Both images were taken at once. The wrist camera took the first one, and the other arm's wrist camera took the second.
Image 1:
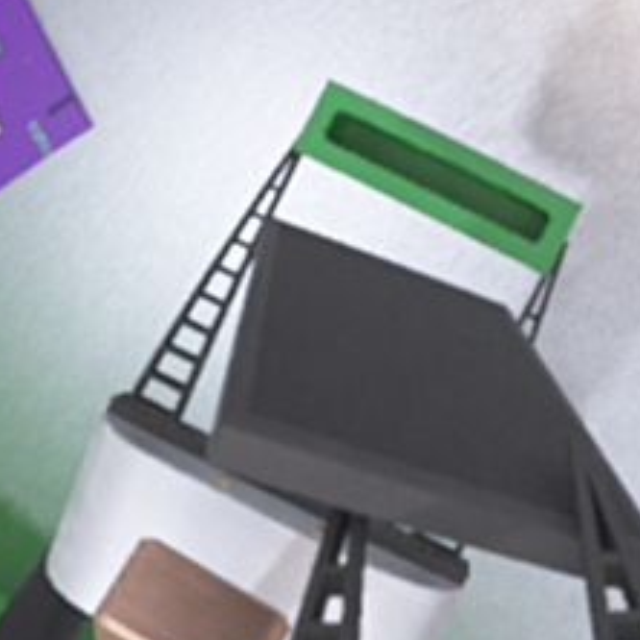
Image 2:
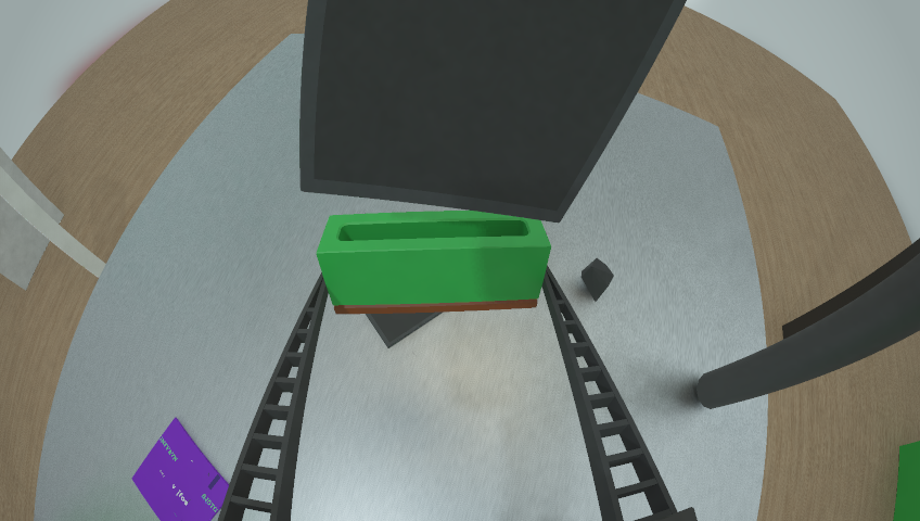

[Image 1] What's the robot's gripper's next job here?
Tilt the held component's rear end 9 degrees left and 14 degrees up in the image, pivoting on its tip. Twist it 4 degrees clockwise, as seen from its rear end. Move the held component 12.7 mm right and 28.7 mm up in the image. Then push it straight in.

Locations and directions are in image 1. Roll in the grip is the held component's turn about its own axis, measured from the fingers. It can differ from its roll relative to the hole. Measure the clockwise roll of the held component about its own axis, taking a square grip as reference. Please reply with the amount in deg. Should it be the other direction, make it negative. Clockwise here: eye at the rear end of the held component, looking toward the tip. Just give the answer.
26

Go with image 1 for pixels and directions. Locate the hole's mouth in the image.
(437, 174)

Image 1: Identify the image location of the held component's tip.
(386, 271)

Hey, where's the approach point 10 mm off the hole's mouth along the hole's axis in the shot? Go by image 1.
(435, 171)

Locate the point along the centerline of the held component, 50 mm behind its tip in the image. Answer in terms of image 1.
(401, 328)

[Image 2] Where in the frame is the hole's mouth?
(433, 228)

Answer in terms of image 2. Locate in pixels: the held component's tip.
(438, 199)

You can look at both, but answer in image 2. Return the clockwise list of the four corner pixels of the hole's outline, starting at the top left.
(341, 223), (524, 218), (530, 234), (336, 240)

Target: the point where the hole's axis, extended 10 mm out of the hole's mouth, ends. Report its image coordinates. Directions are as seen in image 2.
(432, 206)

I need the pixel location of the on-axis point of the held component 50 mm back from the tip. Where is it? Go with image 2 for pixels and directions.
(502, 8)

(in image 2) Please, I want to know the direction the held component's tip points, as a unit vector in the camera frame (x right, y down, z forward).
[-0.27, 0.63, 0.73]

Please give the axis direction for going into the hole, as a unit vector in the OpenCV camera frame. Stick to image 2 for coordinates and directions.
[-0.02, 0.75, 0.67]

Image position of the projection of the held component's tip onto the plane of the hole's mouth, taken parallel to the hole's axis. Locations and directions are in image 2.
(440, 287)

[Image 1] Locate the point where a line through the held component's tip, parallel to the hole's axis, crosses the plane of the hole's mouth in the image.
(395, 269)

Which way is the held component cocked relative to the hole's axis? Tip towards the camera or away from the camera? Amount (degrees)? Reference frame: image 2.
away, 8 degrees
